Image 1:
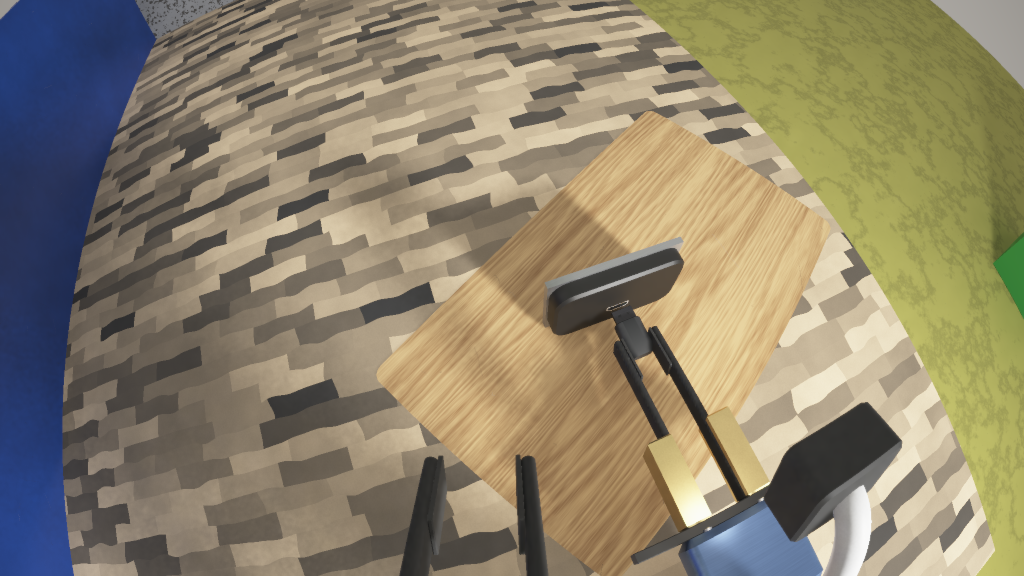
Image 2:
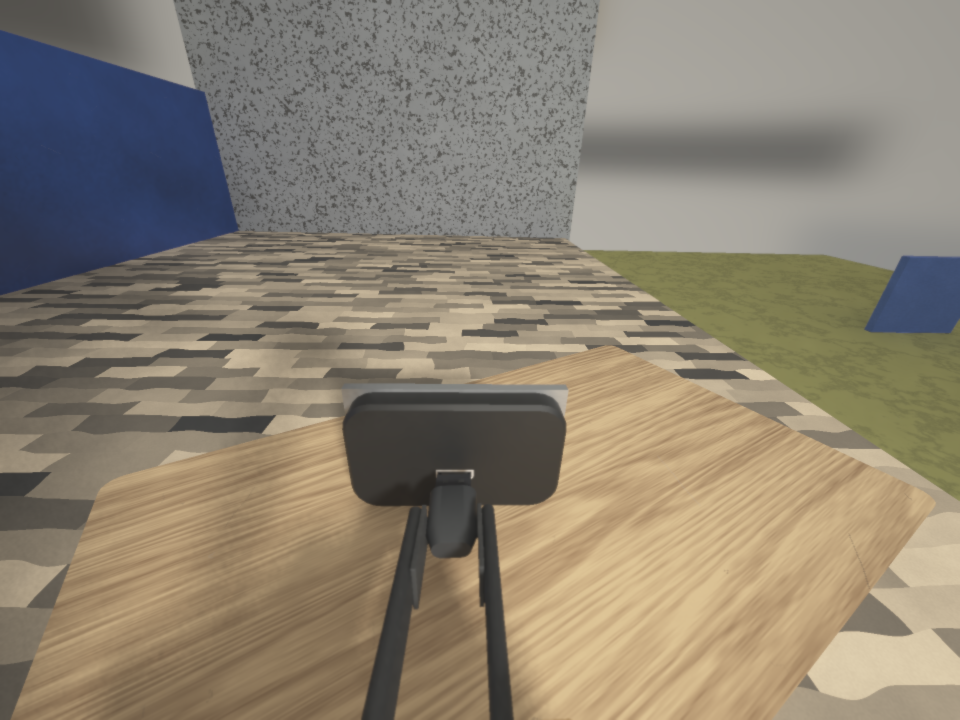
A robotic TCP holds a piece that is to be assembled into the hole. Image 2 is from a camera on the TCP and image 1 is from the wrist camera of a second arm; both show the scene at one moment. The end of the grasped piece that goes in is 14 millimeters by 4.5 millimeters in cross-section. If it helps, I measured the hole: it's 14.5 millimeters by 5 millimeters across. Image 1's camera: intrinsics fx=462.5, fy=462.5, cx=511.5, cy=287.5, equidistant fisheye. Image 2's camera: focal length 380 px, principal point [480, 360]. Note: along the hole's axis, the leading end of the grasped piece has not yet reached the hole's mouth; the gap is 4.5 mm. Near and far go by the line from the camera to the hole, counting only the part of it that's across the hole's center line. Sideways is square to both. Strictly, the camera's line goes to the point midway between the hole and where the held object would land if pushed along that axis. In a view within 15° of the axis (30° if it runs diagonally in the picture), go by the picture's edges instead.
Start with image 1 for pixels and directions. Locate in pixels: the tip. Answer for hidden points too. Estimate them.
[620, 310]
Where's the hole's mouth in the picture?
[617, 306]
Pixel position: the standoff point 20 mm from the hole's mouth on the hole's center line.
[630, 332]
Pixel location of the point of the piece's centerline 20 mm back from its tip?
[634, 336]
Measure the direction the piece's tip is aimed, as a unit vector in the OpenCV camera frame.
[-0.34, -0.82, 0.45]
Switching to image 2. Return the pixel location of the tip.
[454, 477]
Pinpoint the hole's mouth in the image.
[454, 475]
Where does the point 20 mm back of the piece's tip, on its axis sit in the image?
[452, 517]
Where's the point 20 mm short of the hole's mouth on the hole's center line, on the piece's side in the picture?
[453, 513]
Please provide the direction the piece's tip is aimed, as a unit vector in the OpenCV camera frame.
[-0.03, -0.45, 0.89]
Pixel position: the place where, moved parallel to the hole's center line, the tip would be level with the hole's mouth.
[454, 470]
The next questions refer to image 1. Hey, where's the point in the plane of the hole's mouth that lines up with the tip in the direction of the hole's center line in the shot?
[617, 304]
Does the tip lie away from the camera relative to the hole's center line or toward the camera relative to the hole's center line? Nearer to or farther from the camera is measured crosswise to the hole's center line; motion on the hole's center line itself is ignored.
toward
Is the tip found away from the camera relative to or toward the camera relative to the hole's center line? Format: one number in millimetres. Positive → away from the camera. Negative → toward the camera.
-3.0
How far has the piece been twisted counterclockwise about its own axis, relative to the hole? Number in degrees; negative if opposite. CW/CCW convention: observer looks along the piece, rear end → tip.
+2
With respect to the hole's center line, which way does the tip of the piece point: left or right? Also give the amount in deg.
0°
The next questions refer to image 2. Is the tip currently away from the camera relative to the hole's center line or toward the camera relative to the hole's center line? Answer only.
toward
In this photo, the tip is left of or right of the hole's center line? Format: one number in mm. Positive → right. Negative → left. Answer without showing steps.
-0.2
